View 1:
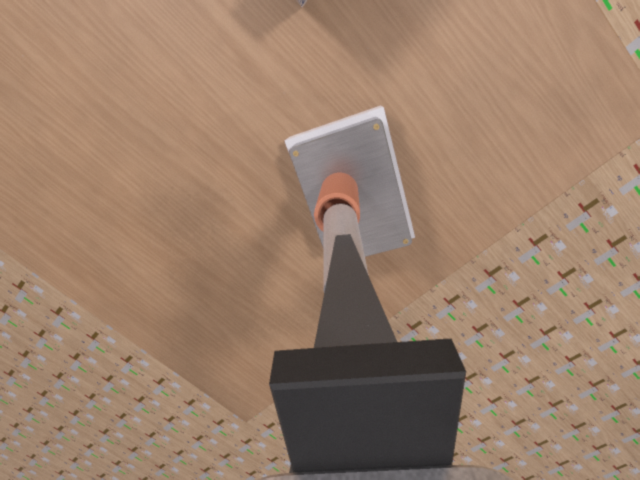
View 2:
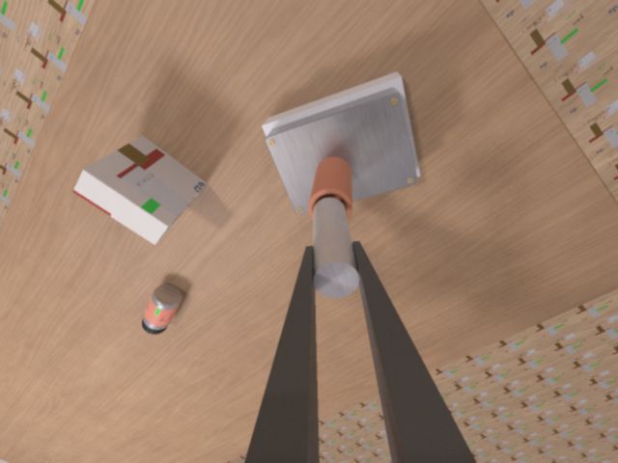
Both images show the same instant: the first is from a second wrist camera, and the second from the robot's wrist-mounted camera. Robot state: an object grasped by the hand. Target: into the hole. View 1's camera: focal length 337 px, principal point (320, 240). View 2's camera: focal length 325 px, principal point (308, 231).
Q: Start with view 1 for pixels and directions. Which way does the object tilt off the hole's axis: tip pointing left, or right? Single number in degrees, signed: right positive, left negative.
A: -4
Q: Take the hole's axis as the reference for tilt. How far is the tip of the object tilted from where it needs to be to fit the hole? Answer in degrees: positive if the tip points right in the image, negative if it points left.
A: -4°
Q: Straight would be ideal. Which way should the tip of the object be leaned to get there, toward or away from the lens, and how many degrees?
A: Away from the lens, 5°
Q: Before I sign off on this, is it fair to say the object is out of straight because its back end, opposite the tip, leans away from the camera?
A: Yes
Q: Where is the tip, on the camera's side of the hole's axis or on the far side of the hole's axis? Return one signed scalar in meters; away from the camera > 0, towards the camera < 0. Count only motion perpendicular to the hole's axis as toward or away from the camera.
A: -0.0004
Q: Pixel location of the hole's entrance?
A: (337, 215)
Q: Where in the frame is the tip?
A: (340, 219)
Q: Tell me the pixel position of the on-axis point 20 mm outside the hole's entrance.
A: (335, 226)
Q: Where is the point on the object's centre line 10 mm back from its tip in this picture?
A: (340, 226)
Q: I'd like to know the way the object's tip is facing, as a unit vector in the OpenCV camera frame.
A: [0.01, -0.49, 0.87]
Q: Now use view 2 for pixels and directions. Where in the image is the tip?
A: (329, 212)
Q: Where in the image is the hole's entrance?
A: (330, 209)
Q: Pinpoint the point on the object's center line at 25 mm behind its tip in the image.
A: (331, 230)
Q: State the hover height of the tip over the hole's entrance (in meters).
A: 0.0083
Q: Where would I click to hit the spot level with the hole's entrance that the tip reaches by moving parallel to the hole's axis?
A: (329, 206)
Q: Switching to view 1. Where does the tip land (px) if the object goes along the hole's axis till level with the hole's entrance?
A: (340, 215)
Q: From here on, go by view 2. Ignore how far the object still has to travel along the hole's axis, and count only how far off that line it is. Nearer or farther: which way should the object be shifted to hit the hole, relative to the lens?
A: Farther
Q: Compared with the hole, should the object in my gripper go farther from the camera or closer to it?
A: It should go farther from the camera.
